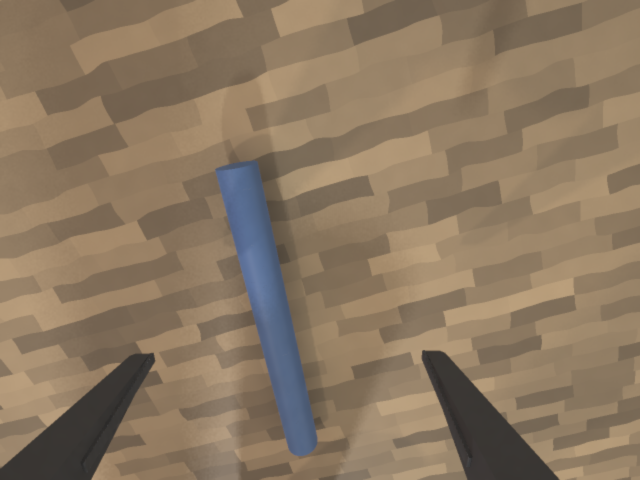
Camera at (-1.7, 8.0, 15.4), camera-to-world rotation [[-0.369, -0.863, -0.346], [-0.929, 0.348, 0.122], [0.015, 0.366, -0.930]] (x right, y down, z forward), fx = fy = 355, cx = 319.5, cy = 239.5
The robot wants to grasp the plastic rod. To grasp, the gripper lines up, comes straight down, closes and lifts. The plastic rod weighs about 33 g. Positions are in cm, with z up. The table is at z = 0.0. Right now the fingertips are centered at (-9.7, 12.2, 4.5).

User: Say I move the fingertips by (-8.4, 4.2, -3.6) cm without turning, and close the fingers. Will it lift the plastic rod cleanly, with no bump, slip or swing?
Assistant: No.

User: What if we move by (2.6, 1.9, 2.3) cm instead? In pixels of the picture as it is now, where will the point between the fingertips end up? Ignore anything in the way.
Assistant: (191, 360)

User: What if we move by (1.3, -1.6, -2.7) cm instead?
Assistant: (315, 279)

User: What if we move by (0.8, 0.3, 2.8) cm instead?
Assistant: (263, 400)
